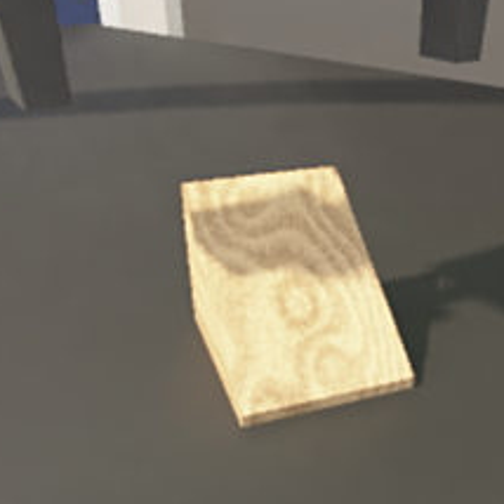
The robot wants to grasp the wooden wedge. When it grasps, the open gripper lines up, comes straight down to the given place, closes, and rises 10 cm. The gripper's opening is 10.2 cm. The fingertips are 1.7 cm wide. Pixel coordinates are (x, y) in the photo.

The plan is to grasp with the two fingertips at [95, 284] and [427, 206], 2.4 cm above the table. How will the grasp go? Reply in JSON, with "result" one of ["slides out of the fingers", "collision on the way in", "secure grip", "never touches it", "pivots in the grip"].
{"result": "secure grip"}
